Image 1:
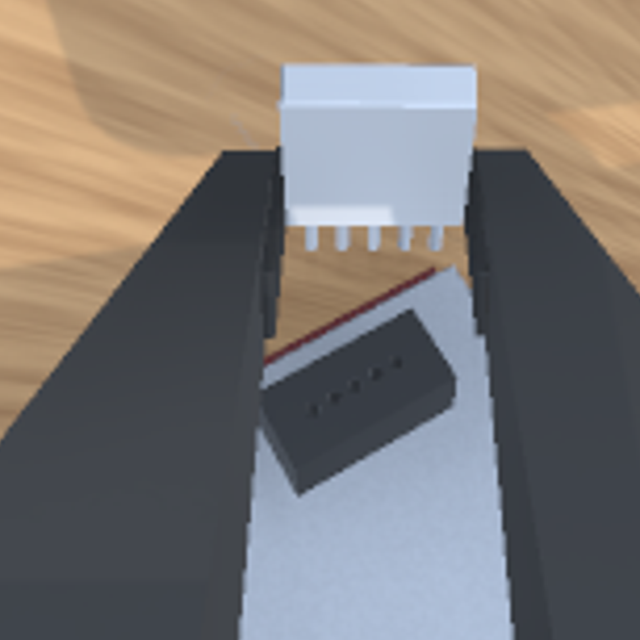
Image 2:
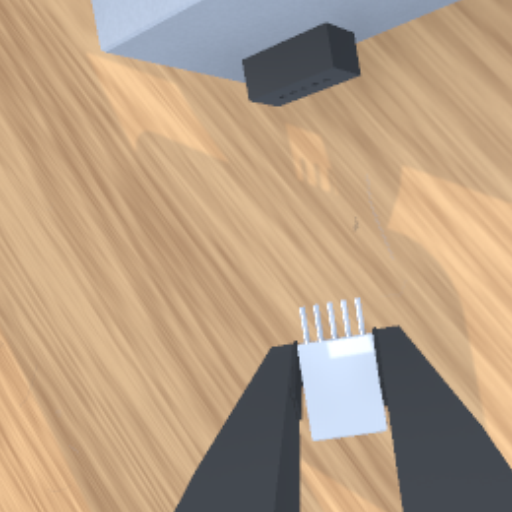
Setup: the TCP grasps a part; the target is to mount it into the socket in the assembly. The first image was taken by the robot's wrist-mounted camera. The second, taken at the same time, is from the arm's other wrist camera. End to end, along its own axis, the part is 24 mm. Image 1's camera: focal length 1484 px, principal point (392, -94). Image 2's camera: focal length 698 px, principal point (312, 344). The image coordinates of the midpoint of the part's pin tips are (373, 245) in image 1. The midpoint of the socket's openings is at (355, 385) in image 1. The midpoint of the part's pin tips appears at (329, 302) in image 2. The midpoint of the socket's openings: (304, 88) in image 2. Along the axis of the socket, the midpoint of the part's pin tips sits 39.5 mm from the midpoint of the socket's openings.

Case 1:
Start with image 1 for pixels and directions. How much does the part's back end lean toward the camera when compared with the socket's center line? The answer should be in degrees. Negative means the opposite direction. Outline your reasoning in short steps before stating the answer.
Tip at (373, 245)
20 mm back along its center line: (377, 116)
If it were straight, that would be at (374, 109)
The difference has a component of 7.5 px toward the camera
At about 11.71 px/mm, that's 7.5 / 11.71 = 0.6 mm
Its back end leans asin(0.6 / 20) = 2° that way, so its tip points away from the camera
Answer: 2

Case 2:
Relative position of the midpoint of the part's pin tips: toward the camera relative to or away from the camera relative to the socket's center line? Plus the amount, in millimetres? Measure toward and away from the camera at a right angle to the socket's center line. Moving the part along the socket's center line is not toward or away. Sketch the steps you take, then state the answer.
Image 1: tip at (373, 245), socket at (355, 385)
Image 2: tip at (329, 302), socket at (304, 88)
Let g be the gap along the axis, d the offset away from image 1's camera, and s the offset to the right in image 1
s ≈ 1.6 mm
In image 1 it looks 10.9 mm out along the axis: 0.4 g + 0.92 d - 0.01 s = 10.9
In image 2 it looks 36.6 mm out along the axis: 0.96 g + 0.27 d + 0.02 s = 36.6
Solving: g = 39.6 mm, d = -5.4 mm
Answer: Toward, 5.4 mm

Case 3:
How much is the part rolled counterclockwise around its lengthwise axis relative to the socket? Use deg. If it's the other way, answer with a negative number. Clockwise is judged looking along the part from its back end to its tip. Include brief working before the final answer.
Across its tip, its midline runs from (305, 245) to (440, 245)
Matched to the socket, that would run from (314, 276) to (430, 215)
So it's rolled about 30° clockwise
Answer: -30

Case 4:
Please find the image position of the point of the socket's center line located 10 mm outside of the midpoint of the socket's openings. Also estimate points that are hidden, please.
(355, 343)

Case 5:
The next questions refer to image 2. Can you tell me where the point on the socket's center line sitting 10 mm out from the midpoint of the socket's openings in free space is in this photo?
(313, 143)

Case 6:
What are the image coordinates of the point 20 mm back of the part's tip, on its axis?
(346, 411)

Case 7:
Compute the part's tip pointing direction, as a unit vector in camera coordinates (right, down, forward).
[-0.16, -0.99, -0.04]

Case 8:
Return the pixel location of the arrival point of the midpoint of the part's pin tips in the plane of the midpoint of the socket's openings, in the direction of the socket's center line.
(291, 82)

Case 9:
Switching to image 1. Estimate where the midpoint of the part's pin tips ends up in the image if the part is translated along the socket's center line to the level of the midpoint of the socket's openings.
(371, 434)
